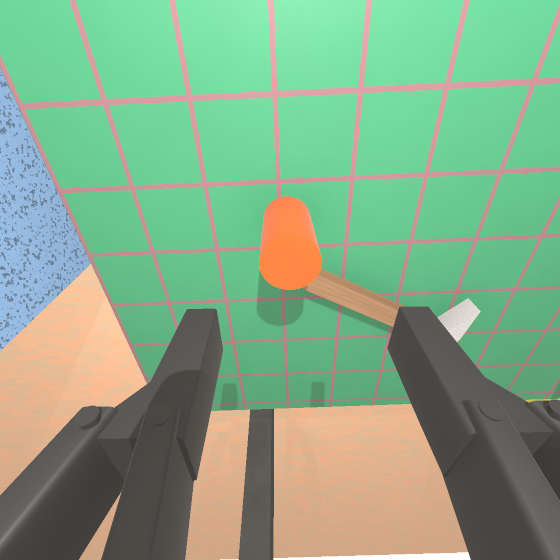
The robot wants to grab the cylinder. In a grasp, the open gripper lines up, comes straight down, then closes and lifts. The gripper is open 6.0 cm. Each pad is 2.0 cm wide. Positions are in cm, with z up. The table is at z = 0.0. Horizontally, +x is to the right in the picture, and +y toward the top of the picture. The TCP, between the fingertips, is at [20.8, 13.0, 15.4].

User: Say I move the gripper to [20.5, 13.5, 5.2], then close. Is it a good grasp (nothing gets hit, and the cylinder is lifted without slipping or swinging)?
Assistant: No.
